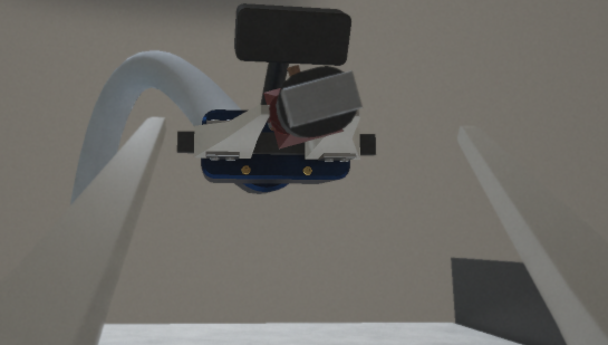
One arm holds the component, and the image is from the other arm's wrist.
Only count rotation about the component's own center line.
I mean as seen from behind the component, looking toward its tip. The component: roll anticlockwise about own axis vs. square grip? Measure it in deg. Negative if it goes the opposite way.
-16.0

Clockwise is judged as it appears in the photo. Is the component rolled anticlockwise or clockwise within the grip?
Anticlockwise

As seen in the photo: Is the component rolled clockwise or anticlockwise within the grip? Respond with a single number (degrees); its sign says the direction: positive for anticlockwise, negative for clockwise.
16.0
